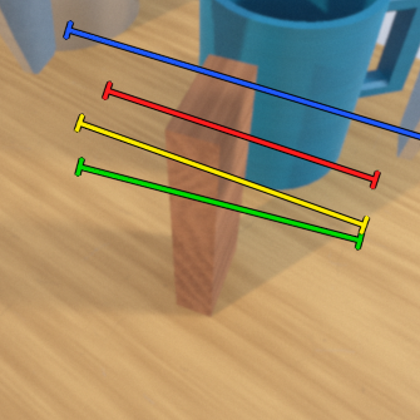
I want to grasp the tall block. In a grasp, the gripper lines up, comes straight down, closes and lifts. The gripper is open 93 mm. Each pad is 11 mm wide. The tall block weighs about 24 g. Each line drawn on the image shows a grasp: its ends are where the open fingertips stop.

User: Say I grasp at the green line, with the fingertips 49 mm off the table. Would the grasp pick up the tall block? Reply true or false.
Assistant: true
